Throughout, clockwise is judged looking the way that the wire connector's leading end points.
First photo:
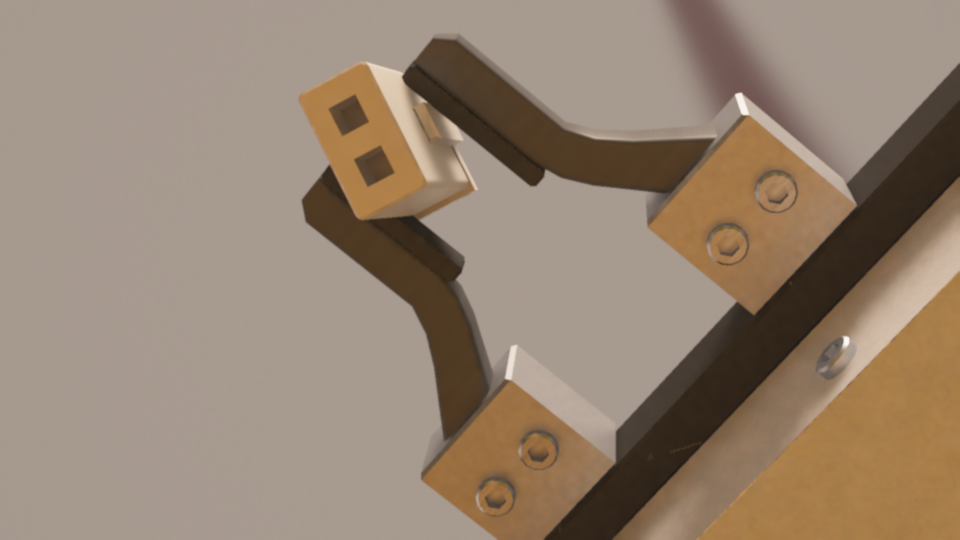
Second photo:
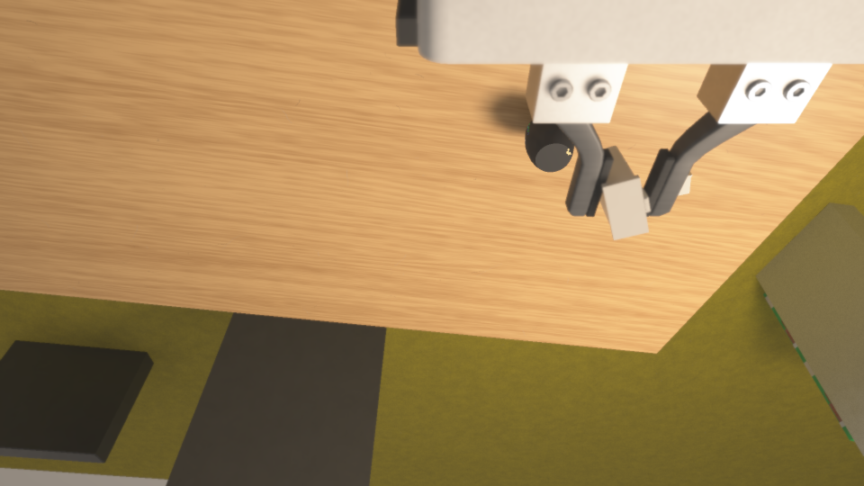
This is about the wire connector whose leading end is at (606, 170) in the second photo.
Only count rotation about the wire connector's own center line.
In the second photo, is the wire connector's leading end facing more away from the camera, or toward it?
Away
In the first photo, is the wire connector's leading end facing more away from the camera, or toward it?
Toward
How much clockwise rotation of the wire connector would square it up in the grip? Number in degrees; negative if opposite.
21
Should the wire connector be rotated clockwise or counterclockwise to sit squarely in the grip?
Clockwise
